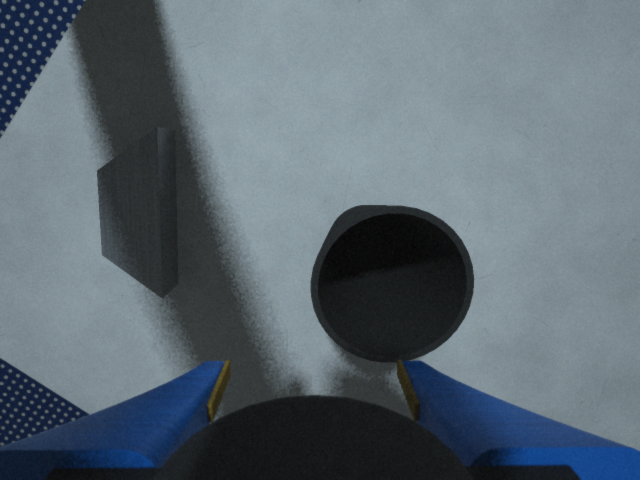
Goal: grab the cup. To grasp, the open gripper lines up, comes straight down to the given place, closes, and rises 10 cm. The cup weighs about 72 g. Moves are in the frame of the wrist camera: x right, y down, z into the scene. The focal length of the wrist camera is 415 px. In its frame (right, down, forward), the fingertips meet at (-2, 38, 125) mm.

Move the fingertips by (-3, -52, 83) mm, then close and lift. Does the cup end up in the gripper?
No

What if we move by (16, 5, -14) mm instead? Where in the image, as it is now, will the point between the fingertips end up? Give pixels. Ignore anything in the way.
(373, 401)

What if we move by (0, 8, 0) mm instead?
(313, 393)

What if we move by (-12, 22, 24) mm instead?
(280, 407)
